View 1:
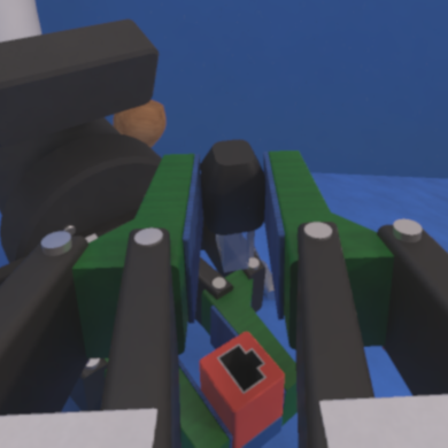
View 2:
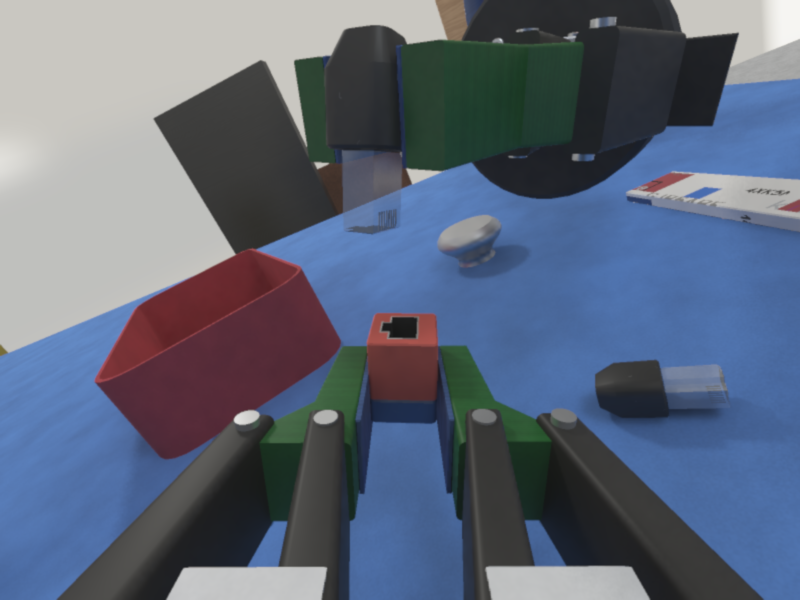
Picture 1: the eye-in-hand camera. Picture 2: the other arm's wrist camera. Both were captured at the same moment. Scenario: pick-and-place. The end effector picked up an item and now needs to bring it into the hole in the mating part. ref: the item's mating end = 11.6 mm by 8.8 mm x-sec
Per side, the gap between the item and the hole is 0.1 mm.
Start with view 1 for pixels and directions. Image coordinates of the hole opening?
(241, 367)
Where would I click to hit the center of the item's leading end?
(231, 254)
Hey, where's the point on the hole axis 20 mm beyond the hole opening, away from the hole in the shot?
(241, 314)
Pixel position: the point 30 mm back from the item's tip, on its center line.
(232, 165)
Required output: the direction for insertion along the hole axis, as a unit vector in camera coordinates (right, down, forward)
[0.00, 0.91, 0.41]
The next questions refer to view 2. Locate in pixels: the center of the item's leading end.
(373, 229)
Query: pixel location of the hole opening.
(403, 327)
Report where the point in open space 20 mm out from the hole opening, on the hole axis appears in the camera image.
(402, 251)
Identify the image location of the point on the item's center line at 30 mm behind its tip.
(374, 61)
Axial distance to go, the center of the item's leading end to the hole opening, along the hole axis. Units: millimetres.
28.2 mm
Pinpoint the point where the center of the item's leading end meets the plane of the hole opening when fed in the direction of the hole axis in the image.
(378, 350)
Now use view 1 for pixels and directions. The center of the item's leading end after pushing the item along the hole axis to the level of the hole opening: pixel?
(232, 328)
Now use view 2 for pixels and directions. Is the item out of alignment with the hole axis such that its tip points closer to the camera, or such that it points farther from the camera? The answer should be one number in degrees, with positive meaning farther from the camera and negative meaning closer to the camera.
-4.9
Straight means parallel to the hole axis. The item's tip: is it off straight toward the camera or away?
Toward, by 4.9°.
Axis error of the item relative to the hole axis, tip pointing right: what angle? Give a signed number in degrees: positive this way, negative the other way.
-2.7
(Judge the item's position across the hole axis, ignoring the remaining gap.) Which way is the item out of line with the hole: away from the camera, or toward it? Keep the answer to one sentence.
It is out of line toward the camera.
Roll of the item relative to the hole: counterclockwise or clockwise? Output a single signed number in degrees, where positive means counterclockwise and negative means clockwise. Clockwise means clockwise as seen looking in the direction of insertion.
-22.6
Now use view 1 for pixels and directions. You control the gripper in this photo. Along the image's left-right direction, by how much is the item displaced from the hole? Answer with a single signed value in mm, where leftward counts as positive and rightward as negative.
+2.3 mm
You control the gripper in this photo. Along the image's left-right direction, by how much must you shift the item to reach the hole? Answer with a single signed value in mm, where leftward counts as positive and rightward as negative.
-2.3 mm
